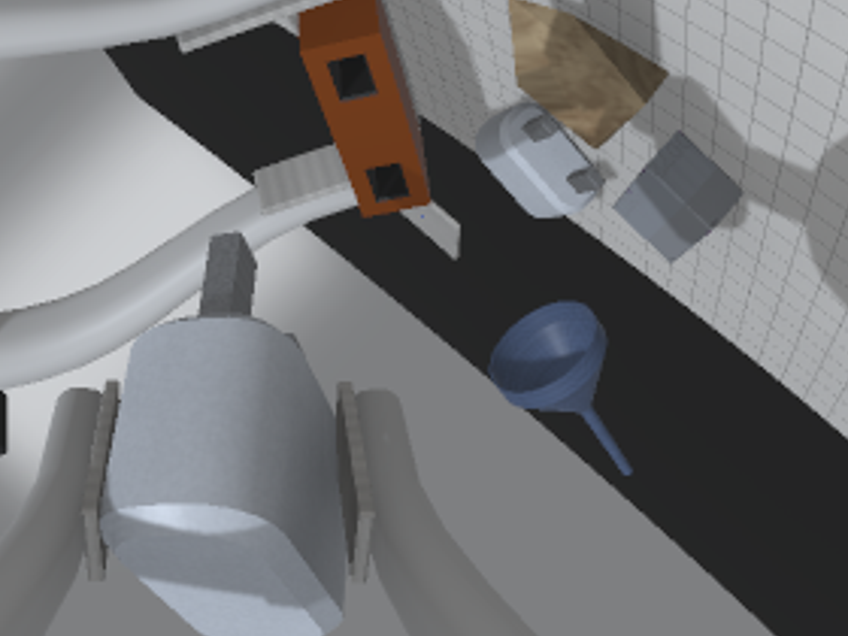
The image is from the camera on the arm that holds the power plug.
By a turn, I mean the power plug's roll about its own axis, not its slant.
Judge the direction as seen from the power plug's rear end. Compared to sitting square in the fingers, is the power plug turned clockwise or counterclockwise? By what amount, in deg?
counterclockwise, 20°
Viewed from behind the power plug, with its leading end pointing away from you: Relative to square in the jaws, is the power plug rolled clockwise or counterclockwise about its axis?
counterclockwise
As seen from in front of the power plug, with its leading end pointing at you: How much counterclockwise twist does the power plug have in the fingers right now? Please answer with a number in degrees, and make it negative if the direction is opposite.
-20
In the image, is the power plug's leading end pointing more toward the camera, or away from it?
away
